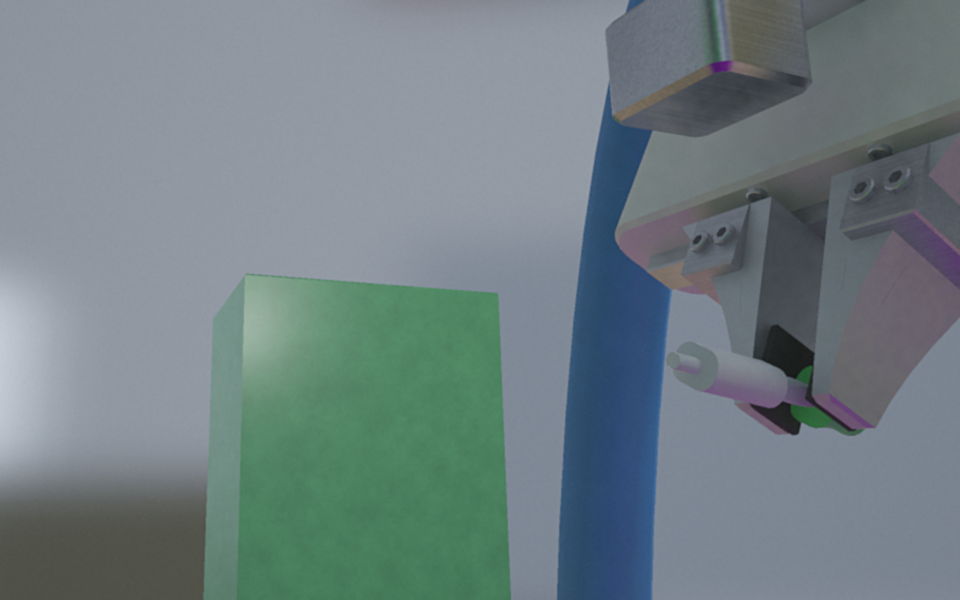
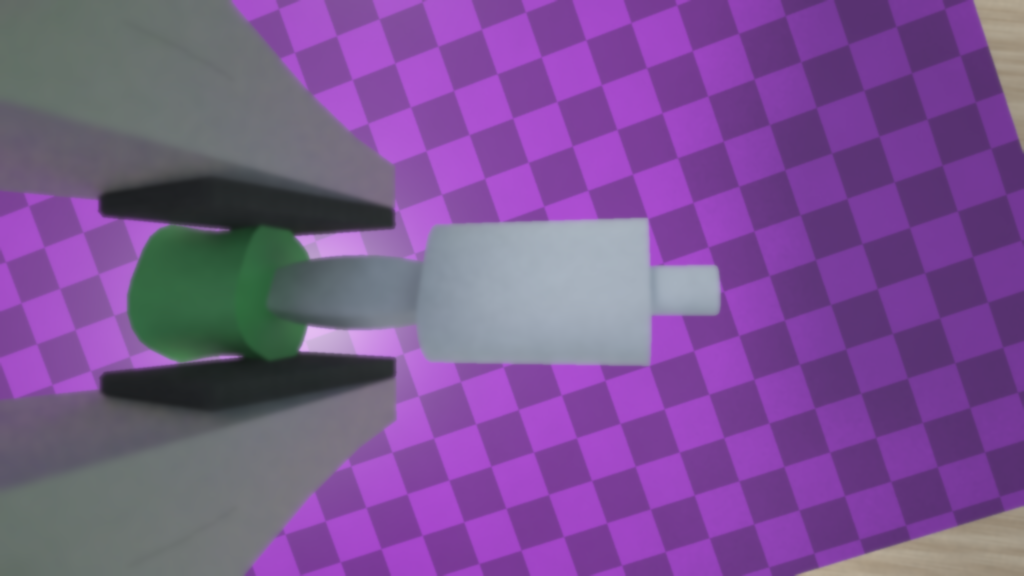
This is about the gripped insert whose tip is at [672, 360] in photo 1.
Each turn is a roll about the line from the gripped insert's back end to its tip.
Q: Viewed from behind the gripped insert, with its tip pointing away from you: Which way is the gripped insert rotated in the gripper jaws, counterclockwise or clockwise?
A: counterclockwise
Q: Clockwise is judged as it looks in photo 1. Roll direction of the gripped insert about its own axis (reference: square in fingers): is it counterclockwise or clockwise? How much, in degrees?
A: clockwise, 26°
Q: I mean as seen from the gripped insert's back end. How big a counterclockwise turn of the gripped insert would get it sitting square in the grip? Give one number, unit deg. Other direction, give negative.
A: -26
